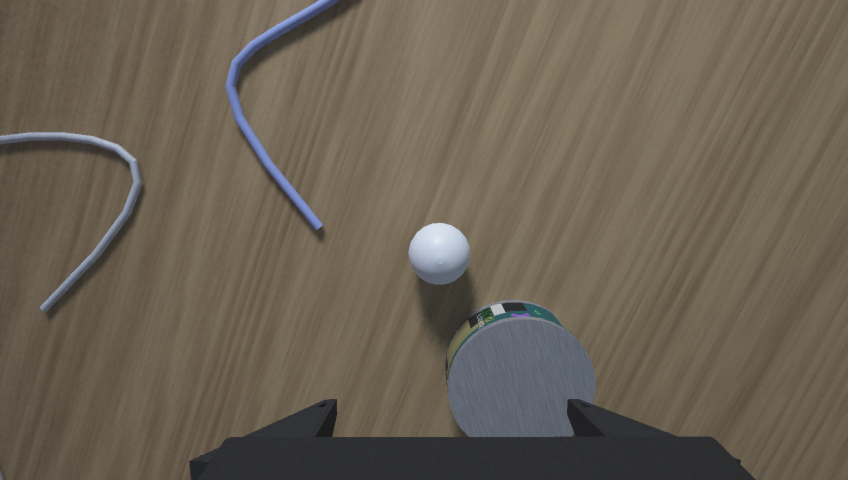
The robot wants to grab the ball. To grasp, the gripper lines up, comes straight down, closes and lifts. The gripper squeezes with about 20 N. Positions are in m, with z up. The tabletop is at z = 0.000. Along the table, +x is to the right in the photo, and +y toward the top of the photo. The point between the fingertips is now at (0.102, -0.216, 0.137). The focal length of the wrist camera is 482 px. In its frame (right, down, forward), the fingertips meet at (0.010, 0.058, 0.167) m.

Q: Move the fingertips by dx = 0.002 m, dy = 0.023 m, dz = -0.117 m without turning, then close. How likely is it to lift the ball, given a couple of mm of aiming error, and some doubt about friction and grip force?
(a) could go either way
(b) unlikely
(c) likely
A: c

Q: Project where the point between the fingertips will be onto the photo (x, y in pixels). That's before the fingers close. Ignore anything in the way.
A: (443, 262)

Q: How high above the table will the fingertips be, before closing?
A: 0.020 m

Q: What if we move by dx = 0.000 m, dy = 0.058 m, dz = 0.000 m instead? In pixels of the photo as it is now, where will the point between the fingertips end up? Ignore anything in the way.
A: (454, 242)

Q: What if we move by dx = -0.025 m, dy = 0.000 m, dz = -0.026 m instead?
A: (384, 371)

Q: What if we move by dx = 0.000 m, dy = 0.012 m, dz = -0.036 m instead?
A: (447, 333)

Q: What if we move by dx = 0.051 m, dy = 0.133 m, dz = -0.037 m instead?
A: (587, 23)

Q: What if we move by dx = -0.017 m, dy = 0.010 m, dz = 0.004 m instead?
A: (403, 386)

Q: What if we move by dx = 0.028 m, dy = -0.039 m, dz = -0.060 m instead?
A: (501, 414)

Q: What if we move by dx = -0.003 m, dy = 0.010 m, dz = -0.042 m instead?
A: (439, 332)
